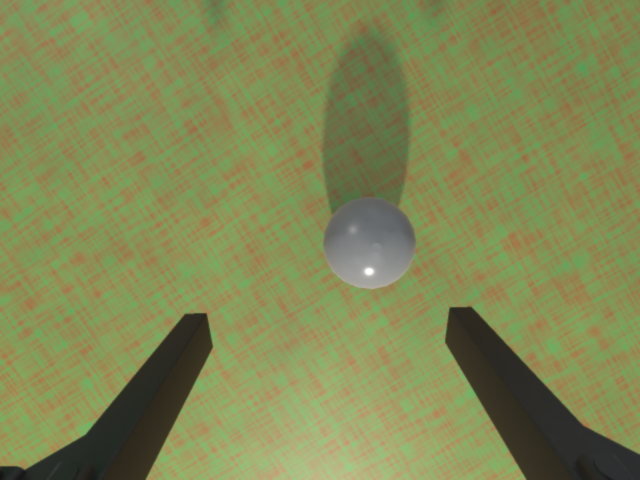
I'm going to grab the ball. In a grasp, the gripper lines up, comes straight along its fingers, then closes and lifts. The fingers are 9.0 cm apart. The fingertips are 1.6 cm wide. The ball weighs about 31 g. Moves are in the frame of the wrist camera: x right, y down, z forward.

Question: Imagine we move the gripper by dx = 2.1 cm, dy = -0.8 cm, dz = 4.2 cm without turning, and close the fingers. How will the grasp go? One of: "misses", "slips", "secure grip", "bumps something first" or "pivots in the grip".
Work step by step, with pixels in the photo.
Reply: Open fingertips: (280, 291) and (453, 287)
Their height above the table: 2.3 cm
Way in: clear.
The fingers overlap it by 1.1 cm from their tips.
They meet a corner or a slope.
That's too steep for friction to hold.
Answer: slips

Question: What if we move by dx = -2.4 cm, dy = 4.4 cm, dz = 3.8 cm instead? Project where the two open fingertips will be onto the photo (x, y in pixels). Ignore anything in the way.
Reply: (190, 394) and (367, 391)

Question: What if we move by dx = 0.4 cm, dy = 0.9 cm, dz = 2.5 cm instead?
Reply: (238, 334) and (432, 329)
